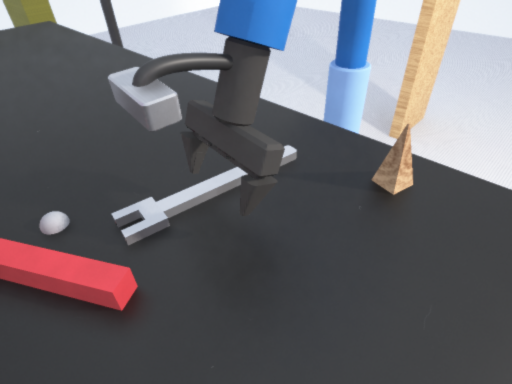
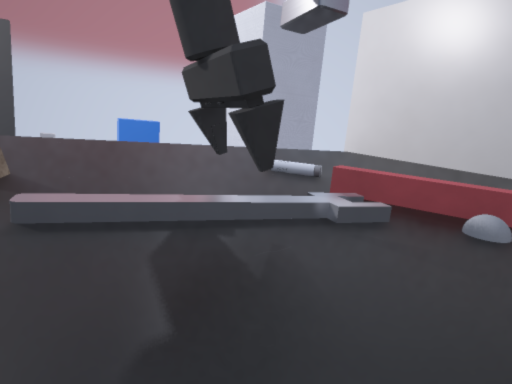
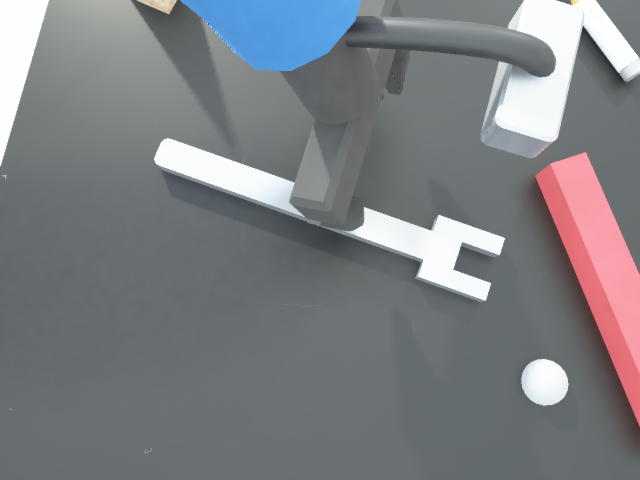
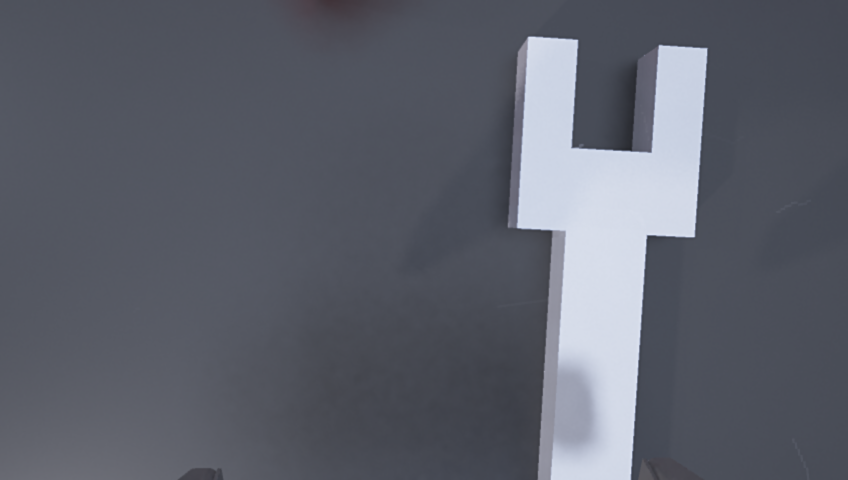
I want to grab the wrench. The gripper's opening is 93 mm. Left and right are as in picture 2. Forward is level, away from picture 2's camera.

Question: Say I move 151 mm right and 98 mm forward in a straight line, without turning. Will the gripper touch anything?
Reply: No.
